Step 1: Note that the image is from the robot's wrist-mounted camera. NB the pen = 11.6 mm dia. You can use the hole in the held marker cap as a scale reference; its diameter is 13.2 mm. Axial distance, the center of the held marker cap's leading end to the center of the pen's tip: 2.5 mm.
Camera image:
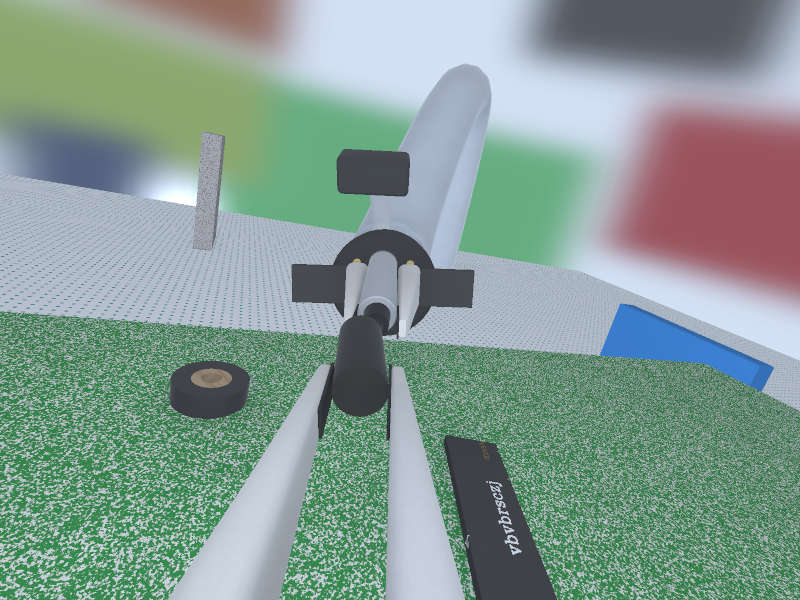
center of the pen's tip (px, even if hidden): [374, 332]
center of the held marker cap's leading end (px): [360, 335]
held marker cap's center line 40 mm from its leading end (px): [360, 387]
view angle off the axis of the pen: 25°
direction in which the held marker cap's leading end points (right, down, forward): [-0.09, -0.30, 0.95]
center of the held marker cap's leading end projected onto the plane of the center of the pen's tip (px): [361, 332]
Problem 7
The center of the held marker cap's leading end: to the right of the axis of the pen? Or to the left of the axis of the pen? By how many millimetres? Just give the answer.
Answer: left, 5.2 mm
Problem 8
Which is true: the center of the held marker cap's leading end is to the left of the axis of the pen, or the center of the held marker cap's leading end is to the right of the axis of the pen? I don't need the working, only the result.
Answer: left
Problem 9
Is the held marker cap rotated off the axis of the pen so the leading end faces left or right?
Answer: left
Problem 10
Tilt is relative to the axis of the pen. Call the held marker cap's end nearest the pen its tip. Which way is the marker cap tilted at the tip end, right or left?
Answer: Left
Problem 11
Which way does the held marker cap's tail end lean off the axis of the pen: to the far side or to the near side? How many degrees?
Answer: near side, 4°
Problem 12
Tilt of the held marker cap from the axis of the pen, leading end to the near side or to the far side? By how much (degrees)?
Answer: far side, 4°
